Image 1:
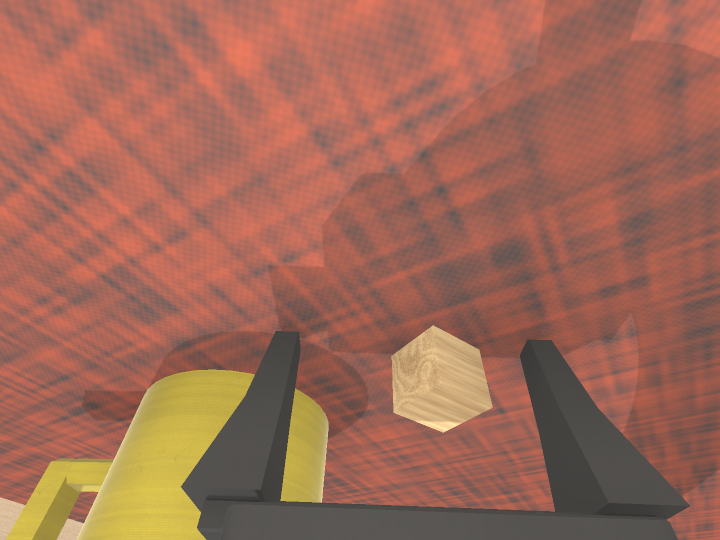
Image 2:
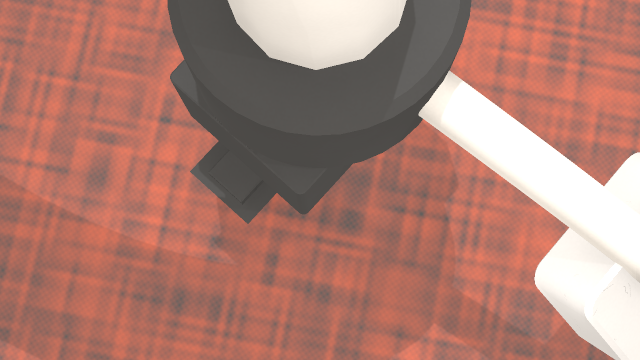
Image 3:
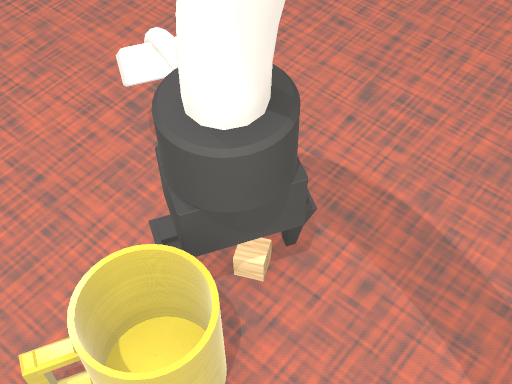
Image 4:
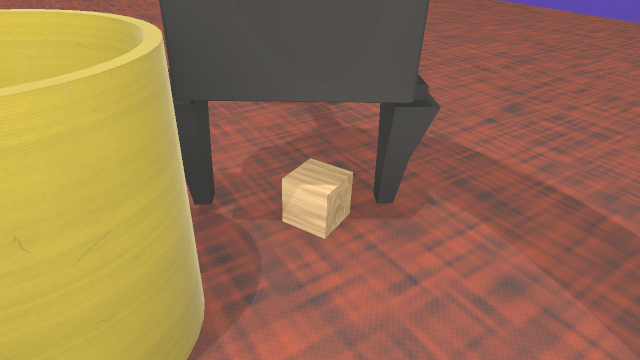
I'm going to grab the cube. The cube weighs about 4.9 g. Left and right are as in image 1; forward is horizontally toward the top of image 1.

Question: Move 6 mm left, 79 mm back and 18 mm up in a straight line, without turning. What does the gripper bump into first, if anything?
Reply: The mug
